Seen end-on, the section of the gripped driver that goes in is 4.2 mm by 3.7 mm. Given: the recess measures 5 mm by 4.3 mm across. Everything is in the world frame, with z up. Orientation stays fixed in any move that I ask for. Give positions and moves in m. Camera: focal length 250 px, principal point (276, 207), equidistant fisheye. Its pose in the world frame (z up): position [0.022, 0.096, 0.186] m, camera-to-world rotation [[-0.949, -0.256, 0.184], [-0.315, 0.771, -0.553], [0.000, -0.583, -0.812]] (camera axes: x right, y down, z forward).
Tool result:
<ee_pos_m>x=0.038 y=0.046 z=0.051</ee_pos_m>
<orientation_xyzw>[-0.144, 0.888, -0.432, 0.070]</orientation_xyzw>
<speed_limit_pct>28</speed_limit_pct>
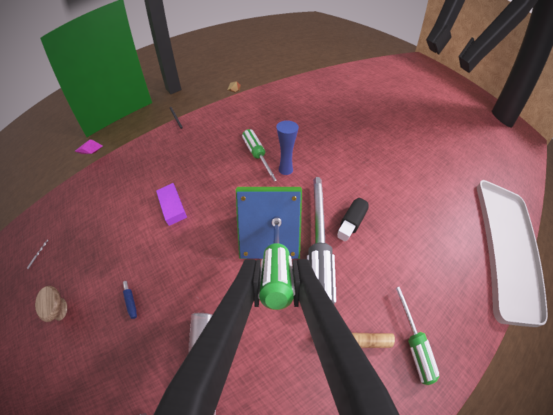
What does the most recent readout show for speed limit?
28%
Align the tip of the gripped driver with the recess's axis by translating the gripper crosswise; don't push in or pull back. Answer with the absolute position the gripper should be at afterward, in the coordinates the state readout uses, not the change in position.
x=0.038 y=0.046 z=0.051
